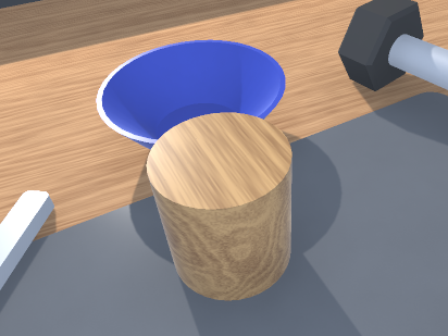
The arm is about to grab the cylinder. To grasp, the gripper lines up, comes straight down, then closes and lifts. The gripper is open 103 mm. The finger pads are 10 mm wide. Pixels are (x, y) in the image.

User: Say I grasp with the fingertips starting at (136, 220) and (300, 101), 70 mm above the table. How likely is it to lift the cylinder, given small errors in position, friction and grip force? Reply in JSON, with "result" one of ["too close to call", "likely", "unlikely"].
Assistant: {"result": "too close to call"}
